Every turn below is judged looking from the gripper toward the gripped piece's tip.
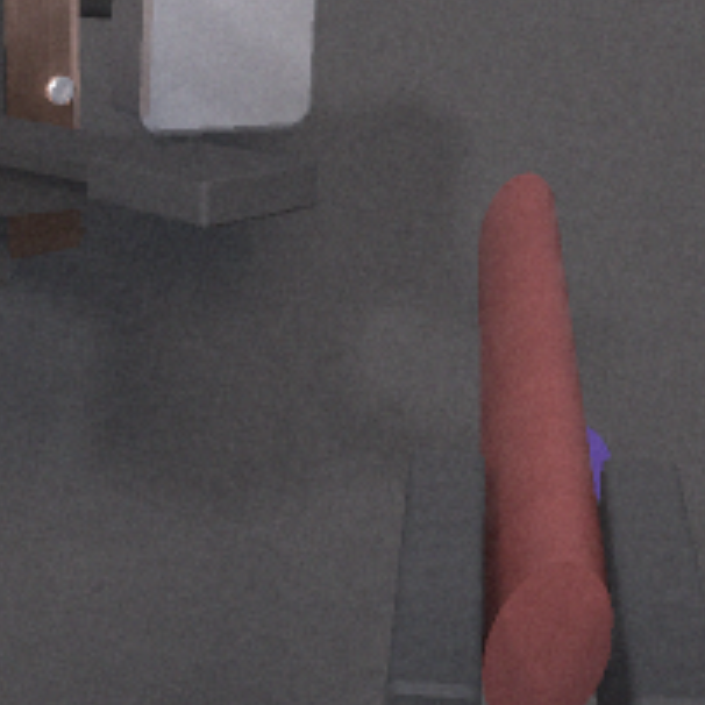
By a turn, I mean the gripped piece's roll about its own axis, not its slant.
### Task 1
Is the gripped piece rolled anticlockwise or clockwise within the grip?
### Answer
clockwise
